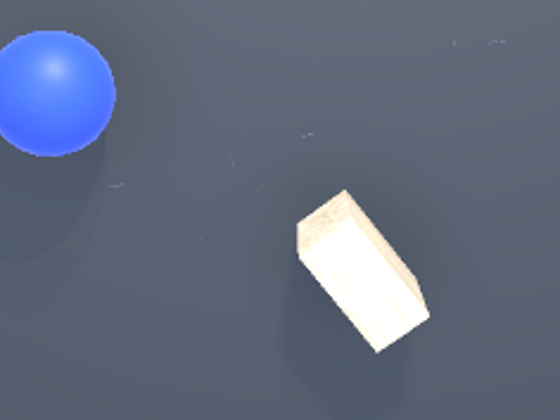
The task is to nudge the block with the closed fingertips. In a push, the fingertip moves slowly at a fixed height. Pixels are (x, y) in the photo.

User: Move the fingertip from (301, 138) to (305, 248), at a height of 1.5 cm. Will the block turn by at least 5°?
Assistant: Yes.
